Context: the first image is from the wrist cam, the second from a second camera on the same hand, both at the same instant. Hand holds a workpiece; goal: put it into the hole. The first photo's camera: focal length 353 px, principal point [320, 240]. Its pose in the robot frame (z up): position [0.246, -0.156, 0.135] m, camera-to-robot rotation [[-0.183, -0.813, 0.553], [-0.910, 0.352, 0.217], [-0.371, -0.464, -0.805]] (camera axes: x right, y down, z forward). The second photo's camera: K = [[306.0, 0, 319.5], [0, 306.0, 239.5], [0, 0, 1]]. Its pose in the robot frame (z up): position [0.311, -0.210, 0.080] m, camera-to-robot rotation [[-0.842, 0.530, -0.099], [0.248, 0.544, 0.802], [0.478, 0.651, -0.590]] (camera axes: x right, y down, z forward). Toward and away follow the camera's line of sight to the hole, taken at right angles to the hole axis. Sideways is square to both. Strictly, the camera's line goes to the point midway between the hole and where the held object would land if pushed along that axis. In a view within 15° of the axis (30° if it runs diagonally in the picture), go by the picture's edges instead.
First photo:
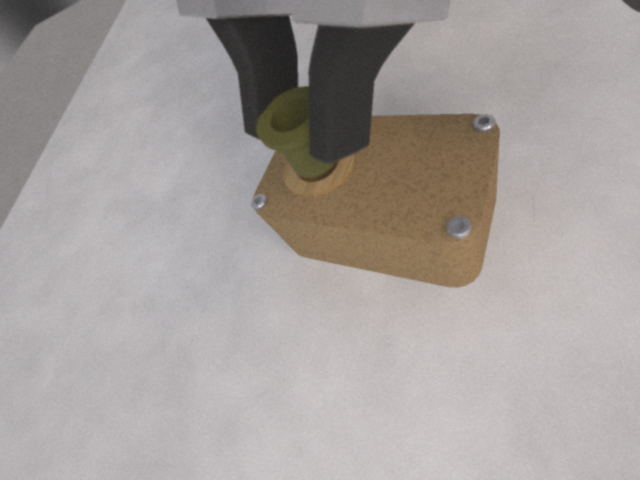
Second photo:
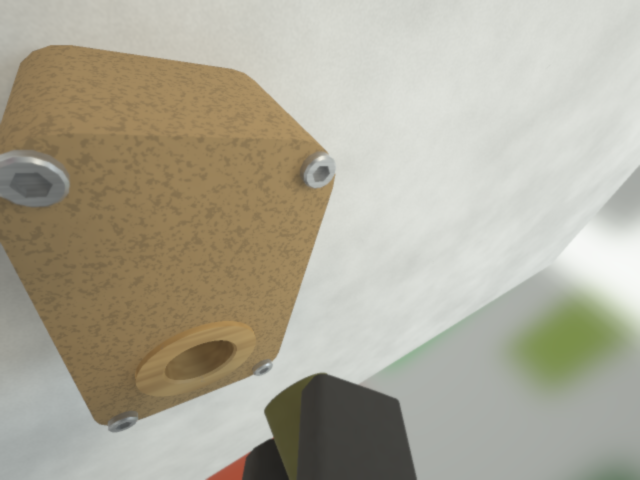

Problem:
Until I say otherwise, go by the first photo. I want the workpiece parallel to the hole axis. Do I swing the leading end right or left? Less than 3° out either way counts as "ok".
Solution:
ok
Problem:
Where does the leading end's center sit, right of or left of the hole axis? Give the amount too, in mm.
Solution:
Right, 0.4 mm
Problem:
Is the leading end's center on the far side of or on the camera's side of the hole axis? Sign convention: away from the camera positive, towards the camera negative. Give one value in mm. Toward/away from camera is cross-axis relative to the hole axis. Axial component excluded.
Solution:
-20.6
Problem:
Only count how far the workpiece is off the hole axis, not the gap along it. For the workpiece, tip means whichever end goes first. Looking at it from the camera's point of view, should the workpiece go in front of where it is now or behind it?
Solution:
behind
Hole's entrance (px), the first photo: [317, 162]
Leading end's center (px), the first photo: [315, 156]
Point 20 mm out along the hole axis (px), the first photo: [295, 125]
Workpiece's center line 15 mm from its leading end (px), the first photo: [294, 120]
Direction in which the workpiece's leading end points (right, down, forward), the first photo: [0.37, 0.46, 0.81]
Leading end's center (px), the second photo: [297, 394]
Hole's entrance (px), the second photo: [201, 362]
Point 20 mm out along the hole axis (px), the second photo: [224, 441]
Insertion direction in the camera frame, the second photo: [-0.48, -0.65, 0.59]
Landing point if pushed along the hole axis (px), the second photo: [260, 314]
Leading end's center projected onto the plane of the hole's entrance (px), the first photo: [338, 197]
